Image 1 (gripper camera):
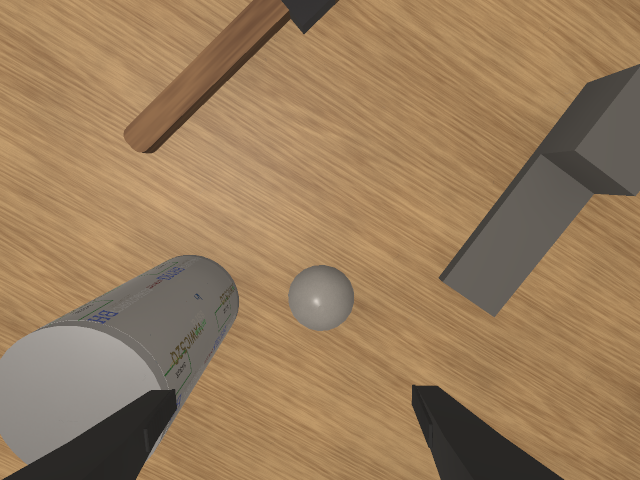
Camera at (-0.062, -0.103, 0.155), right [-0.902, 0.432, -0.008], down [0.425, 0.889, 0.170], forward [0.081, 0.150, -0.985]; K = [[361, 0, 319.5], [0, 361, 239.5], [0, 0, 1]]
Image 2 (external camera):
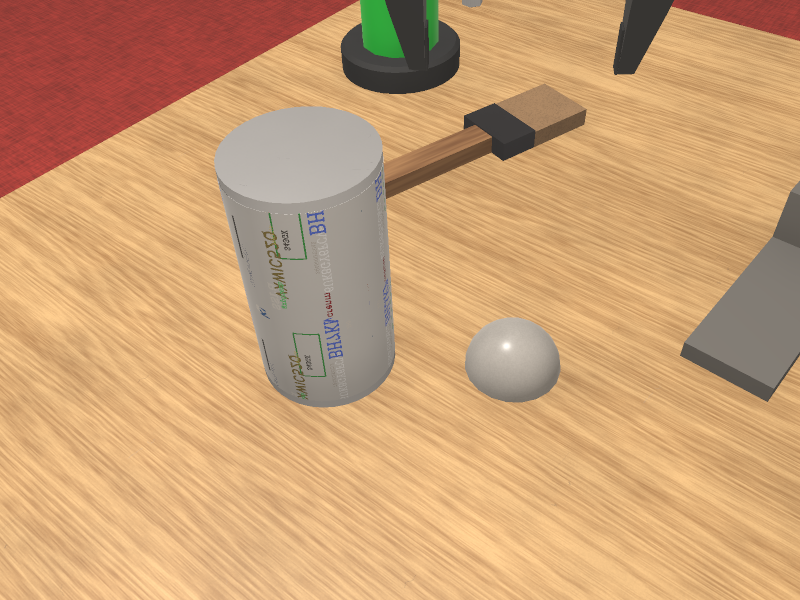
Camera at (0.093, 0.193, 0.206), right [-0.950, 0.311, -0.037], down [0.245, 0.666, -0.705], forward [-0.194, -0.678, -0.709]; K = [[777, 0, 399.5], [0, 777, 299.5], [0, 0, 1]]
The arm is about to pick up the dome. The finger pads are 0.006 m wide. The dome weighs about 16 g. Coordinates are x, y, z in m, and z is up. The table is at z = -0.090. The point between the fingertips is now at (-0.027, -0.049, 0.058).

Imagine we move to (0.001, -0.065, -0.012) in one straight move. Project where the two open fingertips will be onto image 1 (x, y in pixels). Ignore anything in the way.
(167, 308) and (309, 305)

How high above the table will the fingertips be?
0.078 m

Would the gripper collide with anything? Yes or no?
Yes

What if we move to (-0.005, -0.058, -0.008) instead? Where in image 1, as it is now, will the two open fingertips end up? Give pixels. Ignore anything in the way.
(181, 318) and (326, 315)

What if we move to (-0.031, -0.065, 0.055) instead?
(163, 345) and (399, 340)
